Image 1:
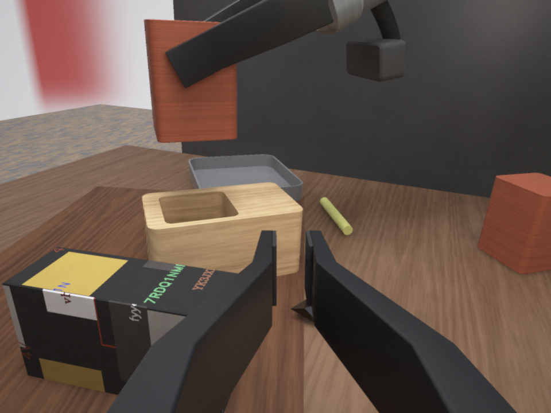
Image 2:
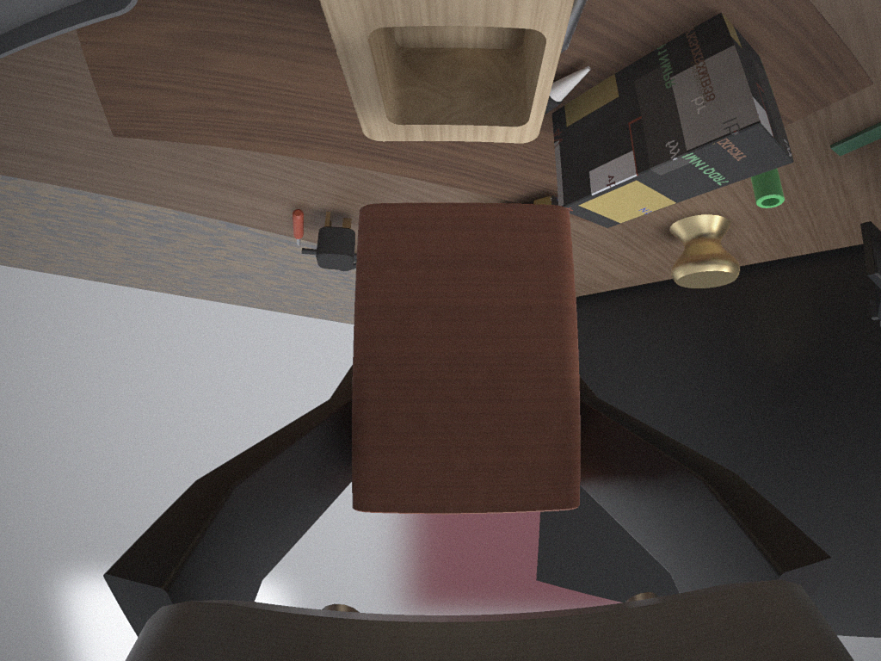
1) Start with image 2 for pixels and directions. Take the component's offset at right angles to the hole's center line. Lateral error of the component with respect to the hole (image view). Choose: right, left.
Right
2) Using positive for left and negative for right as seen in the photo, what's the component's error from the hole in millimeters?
-2.5 mm
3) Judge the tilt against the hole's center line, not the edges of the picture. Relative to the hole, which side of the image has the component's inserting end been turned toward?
Left
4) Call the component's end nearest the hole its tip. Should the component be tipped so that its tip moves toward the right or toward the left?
Its tip should move toward the right.
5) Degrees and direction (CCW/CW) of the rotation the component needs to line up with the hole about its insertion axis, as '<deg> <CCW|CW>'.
2 CCW
